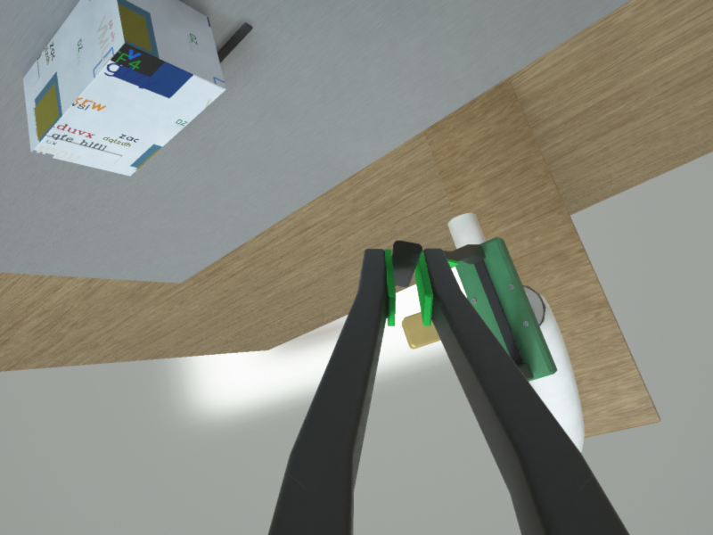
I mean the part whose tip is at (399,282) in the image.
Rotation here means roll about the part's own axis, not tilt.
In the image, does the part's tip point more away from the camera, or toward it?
away
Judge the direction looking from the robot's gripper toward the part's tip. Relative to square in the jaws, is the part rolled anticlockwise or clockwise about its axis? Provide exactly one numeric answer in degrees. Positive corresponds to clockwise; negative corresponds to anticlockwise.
+11
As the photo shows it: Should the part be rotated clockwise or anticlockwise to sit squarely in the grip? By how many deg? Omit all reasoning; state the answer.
anticlockwise, 11°
